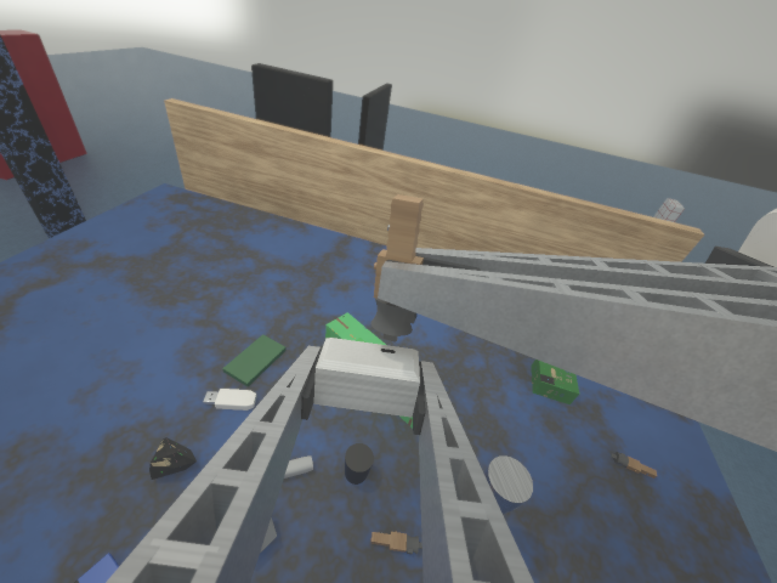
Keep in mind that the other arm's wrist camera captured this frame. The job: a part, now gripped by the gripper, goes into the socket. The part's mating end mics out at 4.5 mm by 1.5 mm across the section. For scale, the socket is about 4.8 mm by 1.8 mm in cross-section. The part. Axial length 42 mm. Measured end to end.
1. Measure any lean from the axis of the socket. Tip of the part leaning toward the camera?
No
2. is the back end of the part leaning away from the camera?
no
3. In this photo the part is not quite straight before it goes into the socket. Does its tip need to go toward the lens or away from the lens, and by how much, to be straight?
Toward the lens, 2.0°
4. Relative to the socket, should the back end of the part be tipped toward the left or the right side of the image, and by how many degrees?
Toward the right side, 1.7 degrees
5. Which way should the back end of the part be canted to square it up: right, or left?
It should be canted right.
